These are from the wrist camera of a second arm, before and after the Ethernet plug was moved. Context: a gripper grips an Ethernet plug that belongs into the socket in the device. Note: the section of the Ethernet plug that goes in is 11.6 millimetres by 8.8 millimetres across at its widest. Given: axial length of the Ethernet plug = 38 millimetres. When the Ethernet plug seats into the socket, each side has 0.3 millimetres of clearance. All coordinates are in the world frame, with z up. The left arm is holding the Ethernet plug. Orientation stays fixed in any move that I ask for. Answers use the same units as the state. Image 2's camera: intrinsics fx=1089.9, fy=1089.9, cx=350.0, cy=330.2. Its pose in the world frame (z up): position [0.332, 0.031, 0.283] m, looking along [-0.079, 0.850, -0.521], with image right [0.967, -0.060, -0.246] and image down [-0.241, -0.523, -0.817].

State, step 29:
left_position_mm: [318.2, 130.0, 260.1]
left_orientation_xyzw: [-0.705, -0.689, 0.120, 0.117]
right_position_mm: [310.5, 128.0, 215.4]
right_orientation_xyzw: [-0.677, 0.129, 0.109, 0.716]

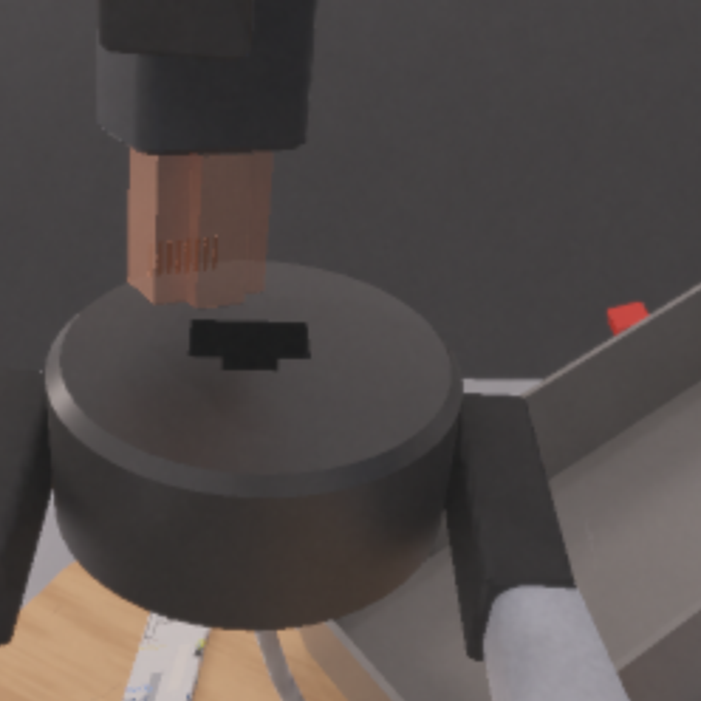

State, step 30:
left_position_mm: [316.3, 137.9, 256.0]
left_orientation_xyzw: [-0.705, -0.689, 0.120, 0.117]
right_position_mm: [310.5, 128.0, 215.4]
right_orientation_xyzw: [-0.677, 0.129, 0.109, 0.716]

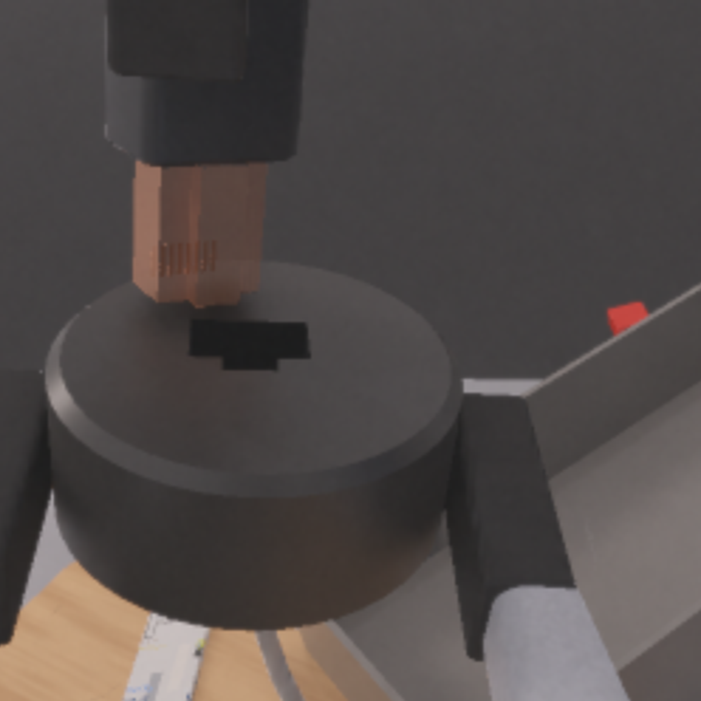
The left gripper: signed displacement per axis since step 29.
[-1.9, 7.9, -4.1]
